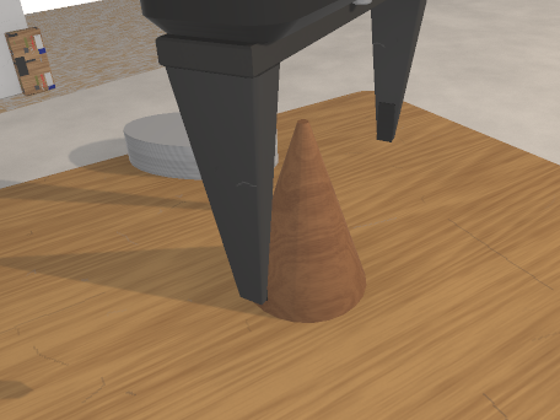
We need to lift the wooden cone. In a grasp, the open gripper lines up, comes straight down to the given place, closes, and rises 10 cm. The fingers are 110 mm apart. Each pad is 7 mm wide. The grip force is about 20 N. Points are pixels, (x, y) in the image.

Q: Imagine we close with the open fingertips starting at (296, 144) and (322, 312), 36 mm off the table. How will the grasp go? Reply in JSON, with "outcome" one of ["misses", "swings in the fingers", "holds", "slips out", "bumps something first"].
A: {"outcome": "holds"}
